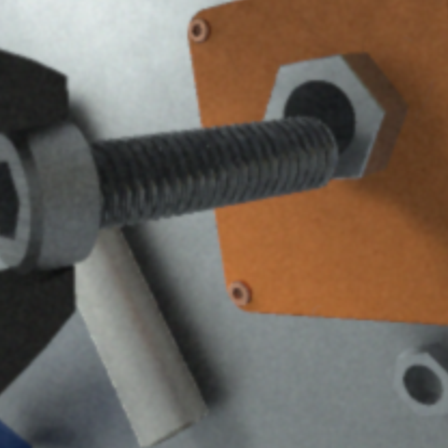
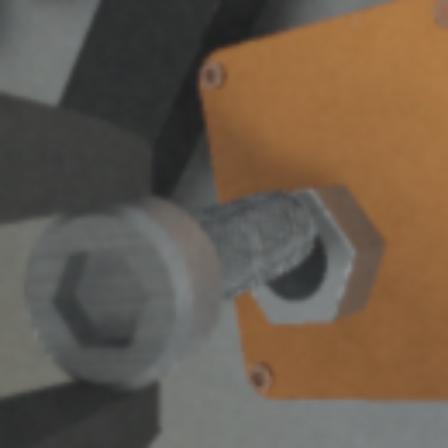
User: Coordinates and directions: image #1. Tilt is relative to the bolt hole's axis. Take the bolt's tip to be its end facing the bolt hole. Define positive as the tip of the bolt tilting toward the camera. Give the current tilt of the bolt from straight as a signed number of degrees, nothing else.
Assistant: 16

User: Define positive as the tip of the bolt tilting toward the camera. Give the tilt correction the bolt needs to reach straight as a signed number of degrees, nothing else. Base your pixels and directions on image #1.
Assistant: -16

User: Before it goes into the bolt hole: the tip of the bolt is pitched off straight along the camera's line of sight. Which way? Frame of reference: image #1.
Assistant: Toward the lens

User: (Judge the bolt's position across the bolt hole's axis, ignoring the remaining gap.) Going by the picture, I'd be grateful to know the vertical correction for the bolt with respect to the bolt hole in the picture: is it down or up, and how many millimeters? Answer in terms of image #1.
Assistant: Up, 6.3 mm

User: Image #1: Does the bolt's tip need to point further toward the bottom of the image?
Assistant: No

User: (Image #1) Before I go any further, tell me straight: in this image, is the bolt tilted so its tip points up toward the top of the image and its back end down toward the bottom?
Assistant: No

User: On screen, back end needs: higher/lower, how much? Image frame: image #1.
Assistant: Lower, 4°
